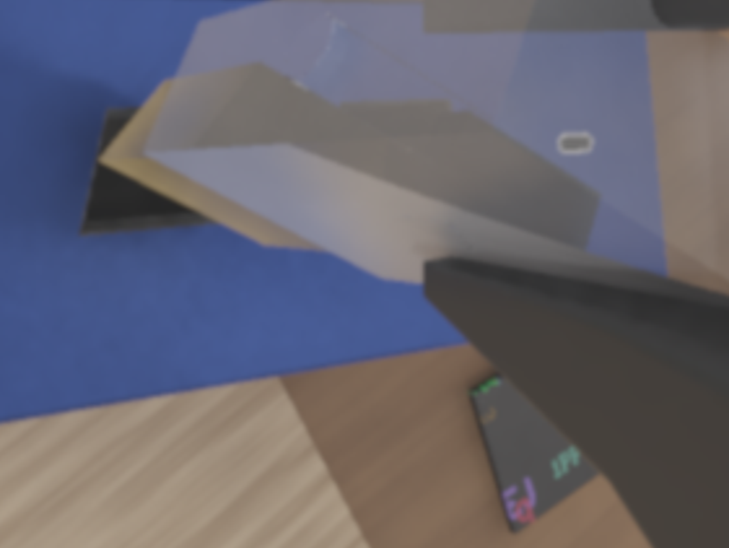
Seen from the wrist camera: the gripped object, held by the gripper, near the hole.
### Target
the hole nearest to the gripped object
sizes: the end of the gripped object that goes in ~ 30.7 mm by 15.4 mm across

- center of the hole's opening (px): (181, 166)
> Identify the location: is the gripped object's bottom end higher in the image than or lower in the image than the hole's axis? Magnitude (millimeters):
higher, 1.2 mm
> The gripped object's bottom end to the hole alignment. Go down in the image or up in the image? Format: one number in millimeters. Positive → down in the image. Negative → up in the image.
+1.2
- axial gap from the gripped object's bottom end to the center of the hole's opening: 10.9 mm
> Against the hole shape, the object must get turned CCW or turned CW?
CCW
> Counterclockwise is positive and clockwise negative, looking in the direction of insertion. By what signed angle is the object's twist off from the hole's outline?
-28°
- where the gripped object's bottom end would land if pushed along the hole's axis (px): (170, 159)
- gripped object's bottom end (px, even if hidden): (199, 158)
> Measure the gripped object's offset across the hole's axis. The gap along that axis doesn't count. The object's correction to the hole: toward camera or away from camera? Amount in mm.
Away from camera, 2.0 mm.
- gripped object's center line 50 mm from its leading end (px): (394, 149)
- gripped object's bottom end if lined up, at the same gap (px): (211, 165)
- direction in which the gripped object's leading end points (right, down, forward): [-0.48, 0.11, 0.87]
